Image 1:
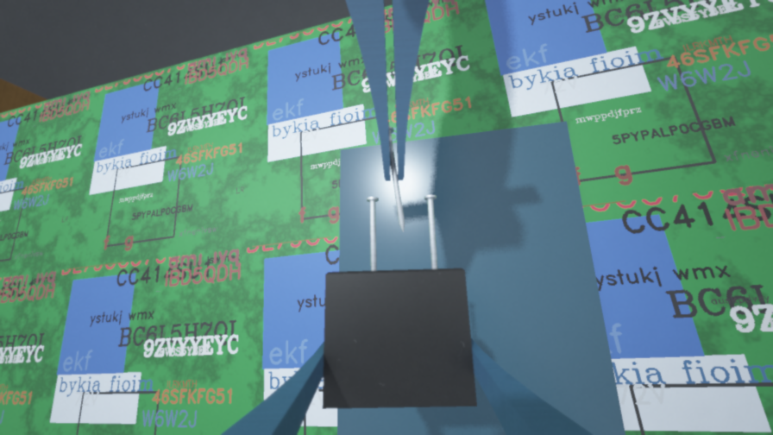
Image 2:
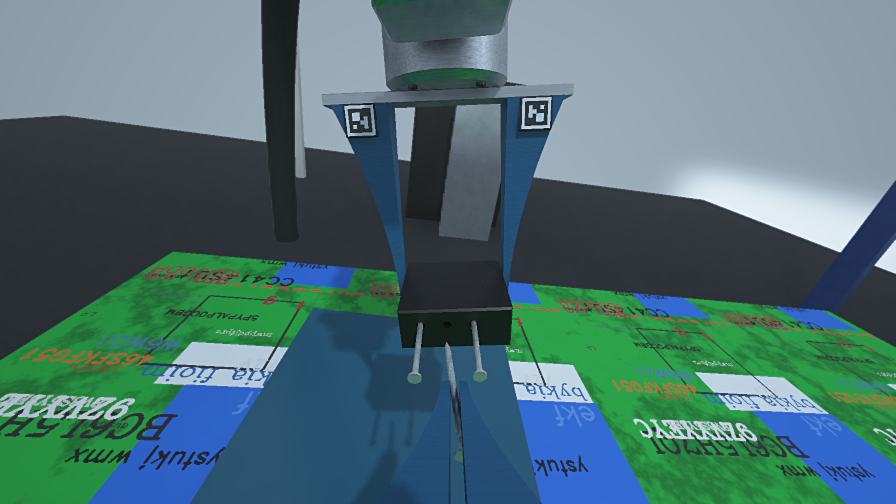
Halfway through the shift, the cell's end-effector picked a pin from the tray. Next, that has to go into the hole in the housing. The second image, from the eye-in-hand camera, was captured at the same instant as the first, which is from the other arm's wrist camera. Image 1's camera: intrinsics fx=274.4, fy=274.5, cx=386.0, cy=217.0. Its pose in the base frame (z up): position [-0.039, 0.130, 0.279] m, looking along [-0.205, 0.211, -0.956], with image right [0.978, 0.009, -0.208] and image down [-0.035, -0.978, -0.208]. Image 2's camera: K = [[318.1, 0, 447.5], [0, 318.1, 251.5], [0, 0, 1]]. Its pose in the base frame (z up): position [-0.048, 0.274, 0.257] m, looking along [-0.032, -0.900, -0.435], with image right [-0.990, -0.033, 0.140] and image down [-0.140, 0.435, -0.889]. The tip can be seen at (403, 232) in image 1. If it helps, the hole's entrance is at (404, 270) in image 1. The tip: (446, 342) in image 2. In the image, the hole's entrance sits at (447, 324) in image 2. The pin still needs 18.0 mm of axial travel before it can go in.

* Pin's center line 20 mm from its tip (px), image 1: (397, 193)
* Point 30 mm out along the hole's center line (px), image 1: (401, 210)
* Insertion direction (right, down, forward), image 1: [0.03, 0.97, -0.22]
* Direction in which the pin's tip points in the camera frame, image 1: [0.13, 0.96, -0.23]
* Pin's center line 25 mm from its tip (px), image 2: (452, 383)
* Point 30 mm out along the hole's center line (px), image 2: (447, 366)
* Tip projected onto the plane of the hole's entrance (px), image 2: (446, 319)
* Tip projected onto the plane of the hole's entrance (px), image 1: (404, 269)

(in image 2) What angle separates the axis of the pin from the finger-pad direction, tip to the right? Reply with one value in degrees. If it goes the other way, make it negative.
-6

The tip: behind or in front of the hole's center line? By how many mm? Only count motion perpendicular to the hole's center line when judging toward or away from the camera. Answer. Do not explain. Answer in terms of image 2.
4 mm in front

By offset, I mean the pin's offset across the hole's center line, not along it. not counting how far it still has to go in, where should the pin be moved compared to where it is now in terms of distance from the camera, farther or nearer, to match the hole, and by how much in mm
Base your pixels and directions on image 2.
farther, 4 mm

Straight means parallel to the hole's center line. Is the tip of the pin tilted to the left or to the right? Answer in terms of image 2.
The tip is tilted to the left.

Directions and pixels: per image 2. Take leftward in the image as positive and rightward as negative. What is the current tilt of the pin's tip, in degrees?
6°
